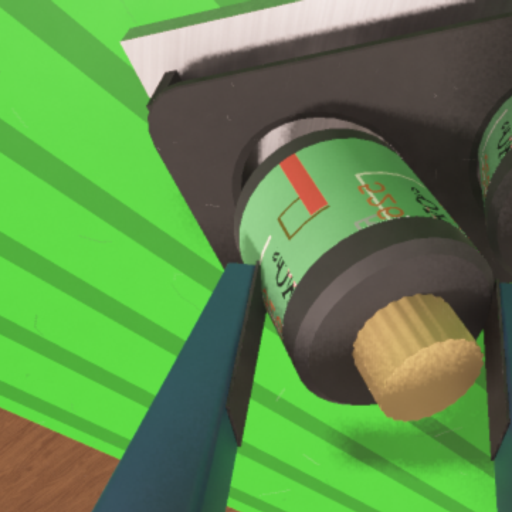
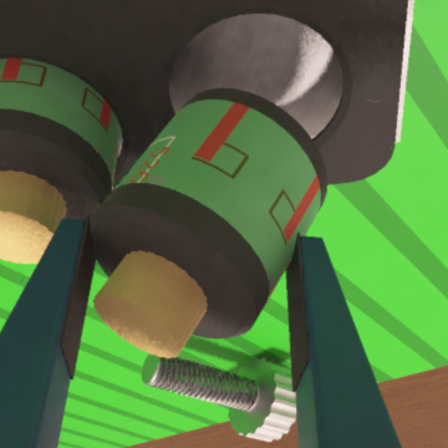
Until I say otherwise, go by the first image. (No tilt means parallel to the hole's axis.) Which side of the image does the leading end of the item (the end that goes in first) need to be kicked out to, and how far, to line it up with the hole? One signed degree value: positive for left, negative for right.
-26°

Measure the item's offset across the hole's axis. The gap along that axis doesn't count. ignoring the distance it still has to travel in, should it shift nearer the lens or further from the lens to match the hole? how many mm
further from the lens, 7 mm

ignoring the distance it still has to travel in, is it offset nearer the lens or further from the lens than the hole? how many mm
nearer the lens, 7 mm

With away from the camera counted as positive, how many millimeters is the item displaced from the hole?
-7 mm

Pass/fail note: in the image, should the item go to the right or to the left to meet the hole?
To the right

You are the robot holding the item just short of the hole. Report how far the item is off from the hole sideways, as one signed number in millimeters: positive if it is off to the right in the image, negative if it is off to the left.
-1 mm
